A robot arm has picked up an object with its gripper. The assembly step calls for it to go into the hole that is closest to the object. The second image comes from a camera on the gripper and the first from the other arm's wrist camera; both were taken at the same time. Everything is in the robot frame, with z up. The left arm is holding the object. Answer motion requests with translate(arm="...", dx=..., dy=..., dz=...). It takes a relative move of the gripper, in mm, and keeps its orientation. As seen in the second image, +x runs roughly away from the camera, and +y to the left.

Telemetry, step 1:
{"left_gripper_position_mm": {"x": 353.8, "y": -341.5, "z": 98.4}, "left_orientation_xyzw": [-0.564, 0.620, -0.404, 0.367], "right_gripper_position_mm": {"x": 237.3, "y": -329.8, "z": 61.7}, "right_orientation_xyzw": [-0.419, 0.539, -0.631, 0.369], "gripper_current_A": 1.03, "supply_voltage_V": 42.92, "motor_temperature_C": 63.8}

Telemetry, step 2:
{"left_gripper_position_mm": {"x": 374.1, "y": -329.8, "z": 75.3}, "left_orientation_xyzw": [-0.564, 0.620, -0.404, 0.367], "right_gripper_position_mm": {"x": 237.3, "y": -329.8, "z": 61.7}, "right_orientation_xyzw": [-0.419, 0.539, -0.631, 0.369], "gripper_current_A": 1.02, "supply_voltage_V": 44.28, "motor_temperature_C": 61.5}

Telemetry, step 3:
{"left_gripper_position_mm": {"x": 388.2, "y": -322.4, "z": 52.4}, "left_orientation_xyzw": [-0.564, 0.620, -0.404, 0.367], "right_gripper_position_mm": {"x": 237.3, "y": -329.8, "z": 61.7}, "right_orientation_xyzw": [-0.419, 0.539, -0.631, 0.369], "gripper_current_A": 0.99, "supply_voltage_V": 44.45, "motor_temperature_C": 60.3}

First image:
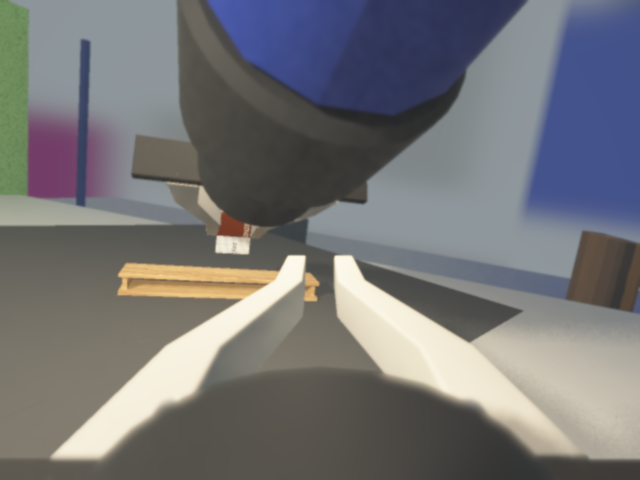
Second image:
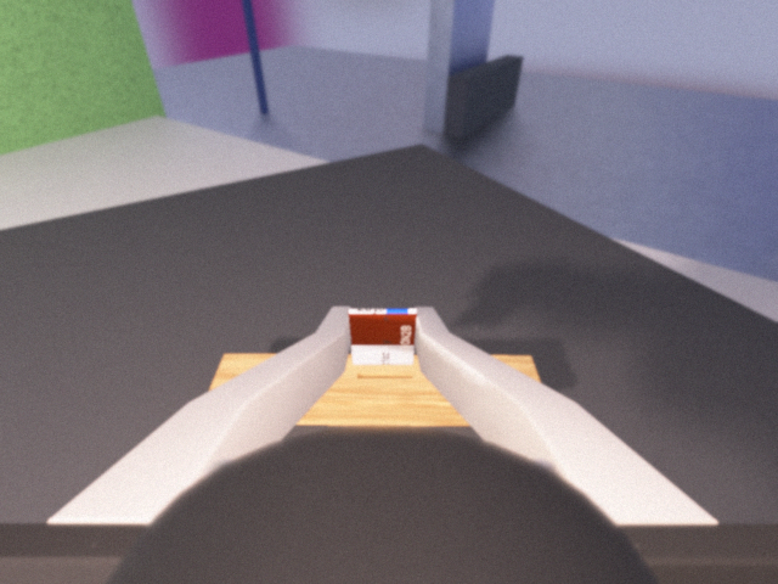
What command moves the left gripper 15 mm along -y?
translate(arm="left", dx=0.0, dy=-15.0, dz=0.0)
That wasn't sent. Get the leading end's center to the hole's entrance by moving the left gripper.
translate(arm="left", dx=8.8, dy=-1.9, dz=-18.3)
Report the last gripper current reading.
0.99 A
